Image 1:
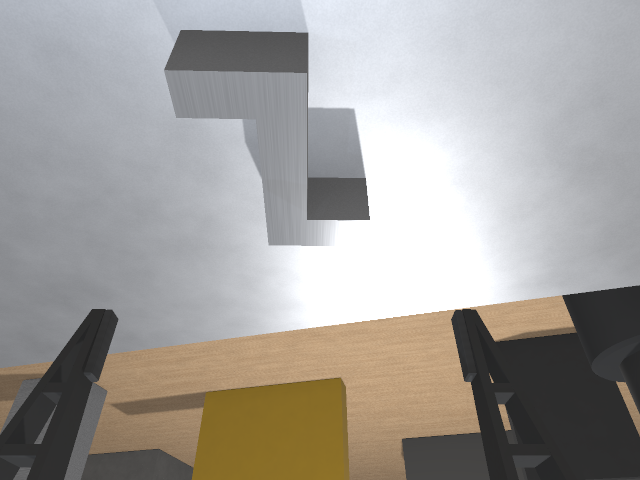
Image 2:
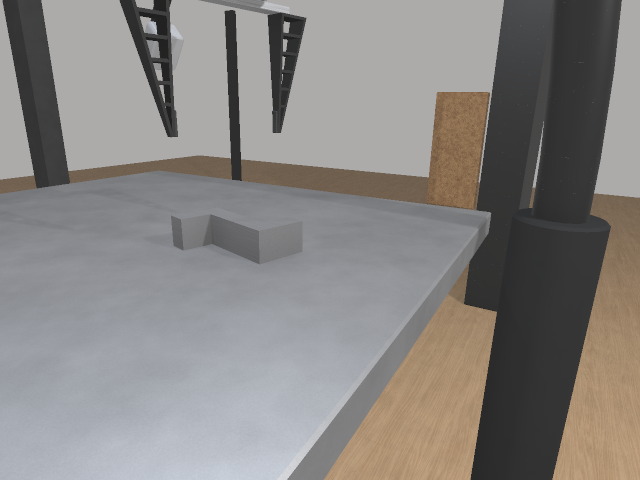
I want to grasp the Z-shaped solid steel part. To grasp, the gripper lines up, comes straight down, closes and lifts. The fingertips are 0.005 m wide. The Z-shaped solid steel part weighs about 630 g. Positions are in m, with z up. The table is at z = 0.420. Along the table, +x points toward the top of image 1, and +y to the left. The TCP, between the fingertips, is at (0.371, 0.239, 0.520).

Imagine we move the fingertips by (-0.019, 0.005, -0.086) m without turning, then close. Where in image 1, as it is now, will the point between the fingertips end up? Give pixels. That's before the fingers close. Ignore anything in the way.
(285, 168)

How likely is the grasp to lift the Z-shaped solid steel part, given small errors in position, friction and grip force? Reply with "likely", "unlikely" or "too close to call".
likely

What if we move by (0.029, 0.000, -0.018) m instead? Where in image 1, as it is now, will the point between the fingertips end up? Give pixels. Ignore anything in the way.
(281, 200)

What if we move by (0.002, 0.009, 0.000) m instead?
(253, 310)

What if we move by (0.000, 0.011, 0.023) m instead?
(237, 390)

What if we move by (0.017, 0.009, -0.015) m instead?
(250, 238)
